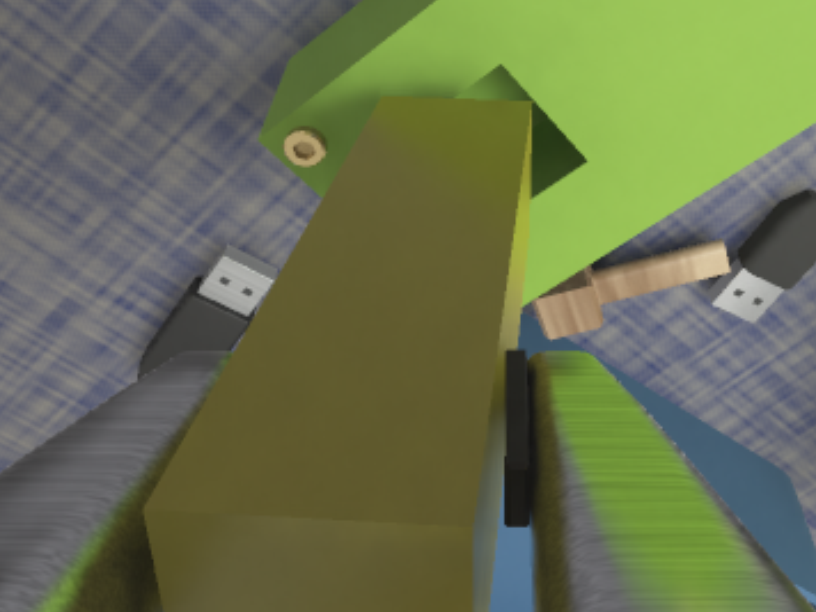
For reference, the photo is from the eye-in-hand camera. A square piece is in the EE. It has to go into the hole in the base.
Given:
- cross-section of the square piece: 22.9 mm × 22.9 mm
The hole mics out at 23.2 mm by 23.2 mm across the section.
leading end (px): (457, 167)
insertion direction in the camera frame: [-0.05, -0.53, 0.84]
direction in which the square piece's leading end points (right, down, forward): [0.05, -0.41, 0.91]
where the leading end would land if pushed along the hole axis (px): (458, 143)
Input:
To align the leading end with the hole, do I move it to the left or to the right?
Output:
right
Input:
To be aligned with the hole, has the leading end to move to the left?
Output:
no
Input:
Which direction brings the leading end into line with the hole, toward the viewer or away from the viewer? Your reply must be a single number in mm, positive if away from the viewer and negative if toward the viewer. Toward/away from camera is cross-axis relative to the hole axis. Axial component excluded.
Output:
+1.9
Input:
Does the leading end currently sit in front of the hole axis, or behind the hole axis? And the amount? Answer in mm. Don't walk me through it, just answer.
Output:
in front, 1.9 mm
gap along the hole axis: 7.4 mm
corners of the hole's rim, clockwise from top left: (390, 144), (501, 63), (588, 161), (480, 233)
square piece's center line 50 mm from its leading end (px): (401, 357)
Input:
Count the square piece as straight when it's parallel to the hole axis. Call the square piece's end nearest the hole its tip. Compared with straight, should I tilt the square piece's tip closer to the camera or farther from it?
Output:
Closer to the camera.
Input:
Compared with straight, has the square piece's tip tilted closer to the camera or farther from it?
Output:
Farther from the camera.
